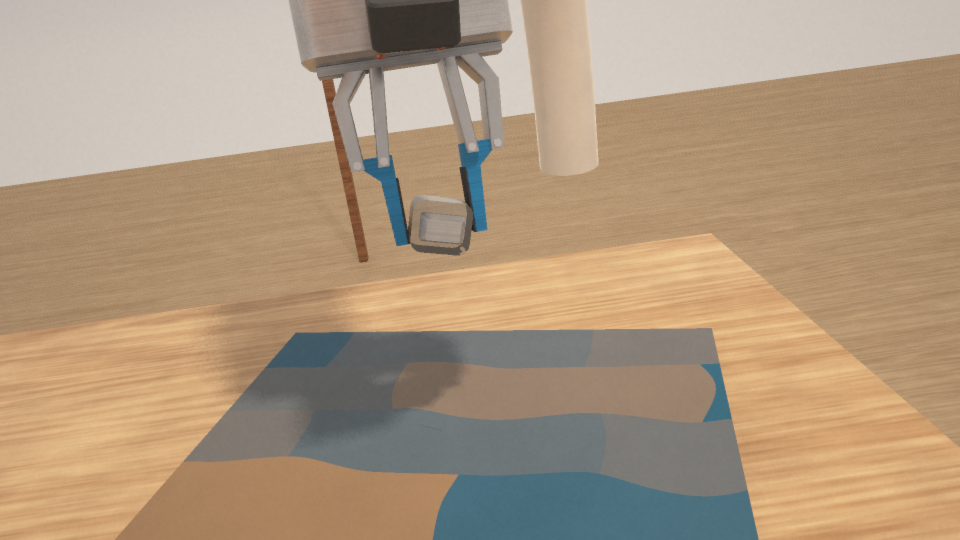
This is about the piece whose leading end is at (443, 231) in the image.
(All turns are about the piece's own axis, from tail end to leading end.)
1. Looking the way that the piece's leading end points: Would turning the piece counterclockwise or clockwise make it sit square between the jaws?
clockwise

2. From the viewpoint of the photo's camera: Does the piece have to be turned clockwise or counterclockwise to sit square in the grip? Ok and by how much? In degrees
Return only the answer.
counterclockwise, 16 deg

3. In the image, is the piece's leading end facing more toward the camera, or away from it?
toward

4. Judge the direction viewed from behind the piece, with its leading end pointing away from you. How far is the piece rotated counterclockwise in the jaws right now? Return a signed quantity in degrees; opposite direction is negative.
16

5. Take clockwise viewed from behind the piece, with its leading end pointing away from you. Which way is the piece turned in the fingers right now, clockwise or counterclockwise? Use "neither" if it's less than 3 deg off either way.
counterclockwise
